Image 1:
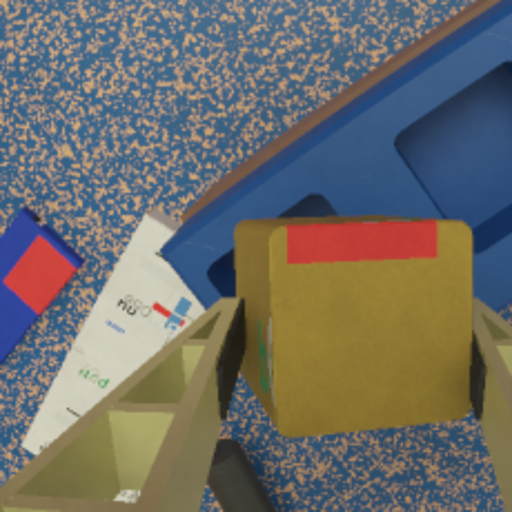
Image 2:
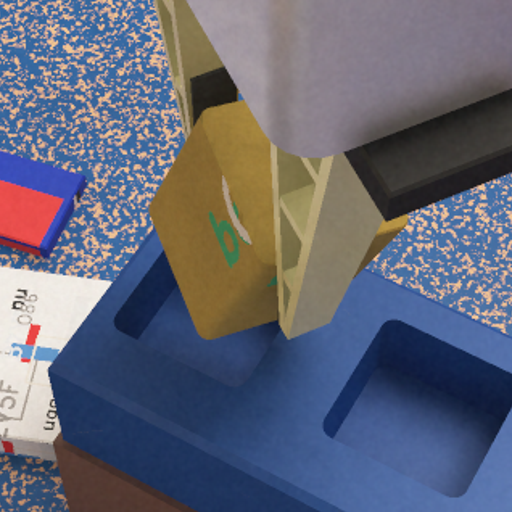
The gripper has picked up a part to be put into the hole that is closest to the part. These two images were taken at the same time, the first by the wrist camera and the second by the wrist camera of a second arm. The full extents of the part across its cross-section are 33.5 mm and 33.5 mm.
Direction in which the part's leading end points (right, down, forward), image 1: [-0.26, -0.12, 0.96]

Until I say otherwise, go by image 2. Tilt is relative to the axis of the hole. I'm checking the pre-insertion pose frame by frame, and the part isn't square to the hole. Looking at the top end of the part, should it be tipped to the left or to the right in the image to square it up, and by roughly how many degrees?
To the left, about 17°

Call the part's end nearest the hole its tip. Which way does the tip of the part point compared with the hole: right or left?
Left
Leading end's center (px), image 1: (315, 296)
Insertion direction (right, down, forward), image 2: [-0.02, 0.52, 0.85]
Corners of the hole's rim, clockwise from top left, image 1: (201, 270), (318, 187), (403, 304), (287, 379)
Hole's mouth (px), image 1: (302, 287)
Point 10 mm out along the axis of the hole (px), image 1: (299, 300)
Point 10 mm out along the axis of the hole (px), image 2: (211, 278)

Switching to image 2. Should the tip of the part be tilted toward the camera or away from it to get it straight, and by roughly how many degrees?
Toward the camera, 11°
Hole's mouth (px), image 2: (212, 302)

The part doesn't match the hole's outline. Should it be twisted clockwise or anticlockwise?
anticlockwise
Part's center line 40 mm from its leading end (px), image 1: (373, 326)
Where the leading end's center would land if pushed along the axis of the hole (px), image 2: (240, 308)
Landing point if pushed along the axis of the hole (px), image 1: (320, 266)
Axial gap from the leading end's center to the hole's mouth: 22.6 mm
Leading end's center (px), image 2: (241, 253)

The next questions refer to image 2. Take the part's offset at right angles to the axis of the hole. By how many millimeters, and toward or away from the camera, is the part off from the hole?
1.9 mm toward the camera.

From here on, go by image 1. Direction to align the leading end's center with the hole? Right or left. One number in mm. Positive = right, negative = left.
-3.3
